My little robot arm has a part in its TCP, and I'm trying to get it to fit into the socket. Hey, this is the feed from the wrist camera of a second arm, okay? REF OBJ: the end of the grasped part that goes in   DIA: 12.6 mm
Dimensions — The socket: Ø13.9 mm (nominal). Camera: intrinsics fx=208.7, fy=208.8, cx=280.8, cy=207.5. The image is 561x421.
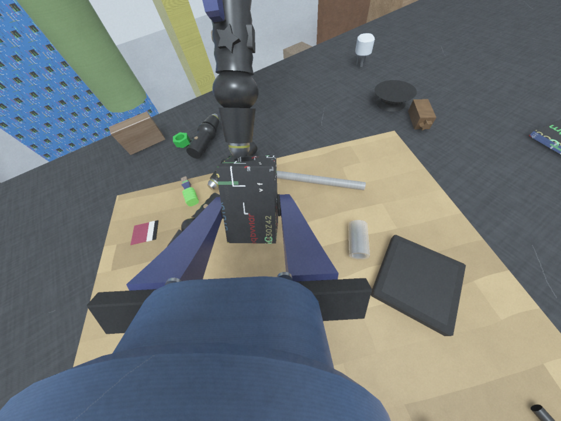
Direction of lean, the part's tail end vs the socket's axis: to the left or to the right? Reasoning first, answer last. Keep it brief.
Leading end at (239, 155)
50 mm back along its center line: (233, 57)
If it were straight, that would be at (229, 57)
The difference has a component of 4.2 px to the right
At about 1.97 px/mm, that's 4.2 / 1.97 = 2.1 mm
Its tail end leans asin(2.1 / 50) = 2° that way, so its leading end points to the left
=> Right
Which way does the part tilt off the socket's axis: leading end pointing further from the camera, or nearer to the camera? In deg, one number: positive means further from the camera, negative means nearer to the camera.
0
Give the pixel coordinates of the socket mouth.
(245, 159)
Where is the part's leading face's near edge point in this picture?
(239, 156)
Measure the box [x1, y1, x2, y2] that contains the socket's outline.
[234, 157, 256, 161]
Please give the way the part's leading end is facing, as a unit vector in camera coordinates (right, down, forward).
[-0.02, 0.91, 0.42]
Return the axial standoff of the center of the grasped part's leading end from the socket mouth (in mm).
3.0 mm
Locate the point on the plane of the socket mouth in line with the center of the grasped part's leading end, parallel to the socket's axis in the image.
(240, 160)
